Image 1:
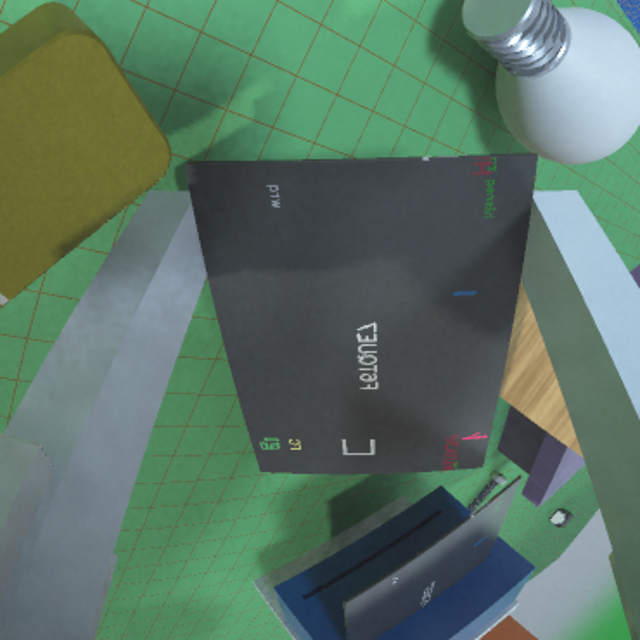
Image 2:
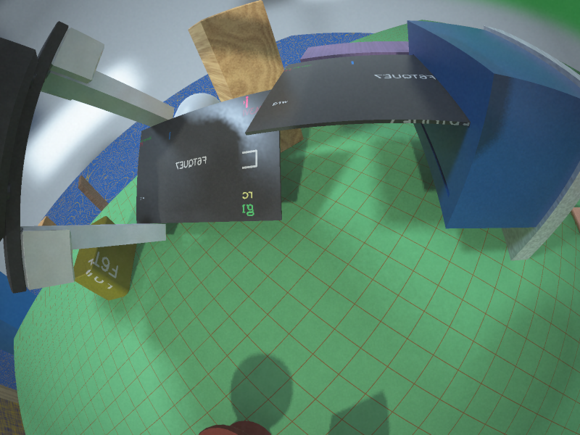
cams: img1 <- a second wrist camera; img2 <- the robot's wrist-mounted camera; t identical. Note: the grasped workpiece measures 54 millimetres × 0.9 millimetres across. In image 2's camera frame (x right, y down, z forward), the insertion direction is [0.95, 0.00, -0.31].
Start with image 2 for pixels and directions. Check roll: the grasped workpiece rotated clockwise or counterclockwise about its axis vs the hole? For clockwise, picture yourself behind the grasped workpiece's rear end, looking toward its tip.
clockwise
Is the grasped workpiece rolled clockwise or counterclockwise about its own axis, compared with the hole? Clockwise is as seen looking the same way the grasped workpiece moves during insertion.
clockwise
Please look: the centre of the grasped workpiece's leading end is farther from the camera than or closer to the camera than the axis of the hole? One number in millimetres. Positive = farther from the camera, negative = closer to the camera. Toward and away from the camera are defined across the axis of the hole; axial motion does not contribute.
-1.4
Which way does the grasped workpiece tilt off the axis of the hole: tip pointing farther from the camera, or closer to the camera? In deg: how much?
farther, 1.1°
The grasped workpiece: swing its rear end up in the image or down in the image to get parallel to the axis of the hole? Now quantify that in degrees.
up, 1.3°
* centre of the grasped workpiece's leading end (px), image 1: (371, 473)
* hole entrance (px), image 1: (376, 554)
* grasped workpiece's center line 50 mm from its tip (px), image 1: (366, 333)
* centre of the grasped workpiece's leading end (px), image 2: (280, 148)
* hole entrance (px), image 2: (428, 138)
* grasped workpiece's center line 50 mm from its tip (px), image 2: (181, 165)
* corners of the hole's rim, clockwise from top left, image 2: (412, 103), (449, 191), (447, 196), (412, 106)
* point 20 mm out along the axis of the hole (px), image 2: (374, 138)
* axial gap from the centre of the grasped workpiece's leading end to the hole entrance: 55.1 mm
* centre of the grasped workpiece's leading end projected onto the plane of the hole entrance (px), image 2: (429, 143)
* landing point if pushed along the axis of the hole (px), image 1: (369, 557)
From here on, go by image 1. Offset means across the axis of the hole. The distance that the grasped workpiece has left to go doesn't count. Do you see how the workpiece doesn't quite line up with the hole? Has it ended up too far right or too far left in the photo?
It's ended up too far left.
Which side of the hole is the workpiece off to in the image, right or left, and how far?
Left, 2.0 mm
